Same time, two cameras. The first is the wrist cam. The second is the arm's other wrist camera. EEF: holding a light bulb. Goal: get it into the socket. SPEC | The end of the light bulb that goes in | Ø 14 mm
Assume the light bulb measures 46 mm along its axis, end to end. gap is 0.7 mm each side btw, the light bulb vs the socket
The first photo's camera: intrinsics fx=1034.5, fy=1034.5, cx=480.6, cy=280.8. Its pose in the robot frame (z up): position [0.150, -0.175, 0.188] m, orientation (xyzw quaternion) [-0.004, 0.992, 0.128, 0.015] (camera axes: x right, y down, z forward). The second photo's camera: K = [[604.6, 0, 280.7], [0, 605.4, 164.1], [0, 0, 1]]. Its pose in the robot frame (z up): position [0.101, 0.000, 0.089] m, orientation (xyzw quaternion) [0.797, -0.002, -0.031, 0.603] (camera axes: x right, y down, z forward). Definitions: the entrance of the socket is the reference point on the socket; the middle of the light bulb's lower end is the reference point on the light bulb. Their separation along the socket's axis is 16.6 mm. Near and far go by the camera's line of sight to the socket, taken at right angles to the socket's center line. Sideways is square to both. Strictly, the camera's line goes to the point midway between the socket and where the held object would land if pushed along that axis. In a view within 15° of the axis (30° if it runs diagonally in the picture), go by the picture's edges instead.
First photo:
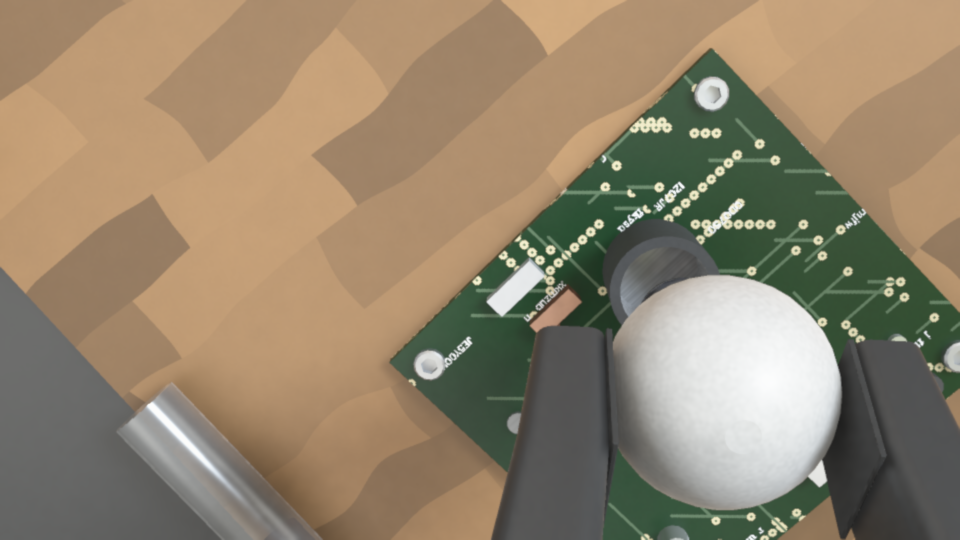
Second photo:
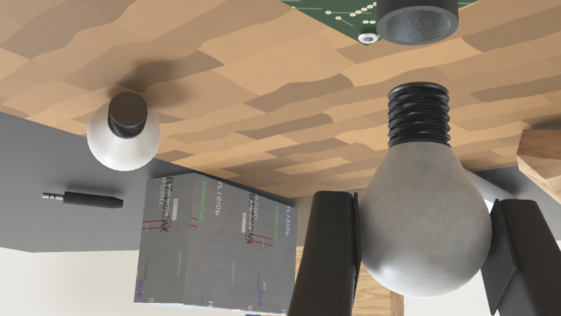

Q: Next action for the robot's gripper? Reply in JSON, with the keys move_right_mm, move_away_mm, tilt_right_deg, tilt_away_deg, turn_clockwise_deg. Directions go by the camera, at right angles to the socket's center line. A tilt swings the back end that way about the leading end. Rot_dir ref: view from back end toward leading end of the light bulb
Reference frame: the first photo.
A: {"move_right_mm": 0.0, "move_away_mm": 0.1, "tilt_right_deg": 0, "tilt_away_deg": 0, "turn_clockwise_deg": 0}
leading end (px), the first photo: [680, 318]
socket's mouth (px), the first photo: [665, 291]
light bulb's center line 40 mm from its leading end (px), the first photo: [733, 417]
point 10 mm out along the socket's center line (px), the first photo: [674, 307]
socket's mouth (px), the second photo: [416, 26]
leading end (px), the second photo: [418, 92]
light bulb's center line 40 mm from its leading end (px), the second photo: [420, 270]
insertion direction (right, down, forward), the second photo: [0.05, -0.96, 0.27]
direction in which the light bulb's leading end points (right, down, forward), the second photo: [0.05, -0.96, 0.27]
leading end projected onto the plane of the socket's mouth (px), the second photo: [417, 27]
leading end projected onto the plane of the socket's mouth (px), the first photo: [665, 290]
